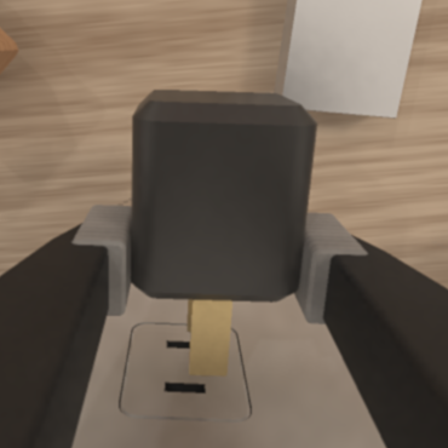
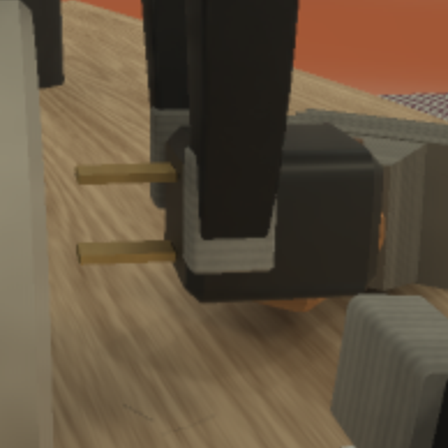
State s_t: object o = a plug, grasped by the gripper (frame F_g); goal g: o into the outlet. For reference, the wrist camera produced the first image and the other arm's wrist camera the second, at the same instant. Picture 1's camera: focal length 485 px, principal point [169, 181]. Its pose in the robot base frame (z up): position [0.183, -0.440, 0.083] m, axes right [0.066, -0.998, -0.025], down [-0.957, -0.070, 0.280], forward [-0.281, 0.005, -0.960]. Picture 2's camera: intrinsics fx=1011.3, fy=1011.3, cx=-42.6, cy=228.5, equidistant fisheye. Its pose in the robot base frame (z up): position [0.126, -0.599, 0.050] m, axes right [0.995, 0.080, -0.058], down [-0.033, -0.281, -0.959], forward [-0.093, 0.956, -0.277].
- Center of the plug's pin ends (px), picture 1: [205, 351]
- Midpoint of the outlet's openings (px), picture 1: [184, 364]
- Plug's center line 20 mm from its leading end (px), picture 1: [211, 248]
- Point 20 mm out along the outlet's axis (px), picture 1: [189, 269]
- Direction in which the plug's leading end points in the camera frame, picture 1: [-0.03, 0.96, 0.27]
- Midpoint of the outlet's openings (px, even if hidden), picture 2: [39, 232]
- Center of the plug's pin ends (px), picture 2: [76, 214]
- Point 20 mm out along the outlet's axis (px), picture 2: [164, 227]
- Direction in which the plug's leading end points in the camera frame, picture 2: [-1.00, 0.03, 0.06]
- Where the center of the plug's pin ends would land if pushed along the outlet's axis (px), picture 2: [39, 216]
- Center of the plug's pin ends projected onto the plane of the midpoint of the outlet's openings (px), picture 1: [203, 378]

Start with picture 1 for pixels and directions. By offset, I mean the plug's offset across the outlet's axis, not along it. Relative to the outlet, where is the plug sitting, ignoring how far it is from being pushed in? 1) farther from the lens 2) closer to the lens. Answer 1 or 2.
2
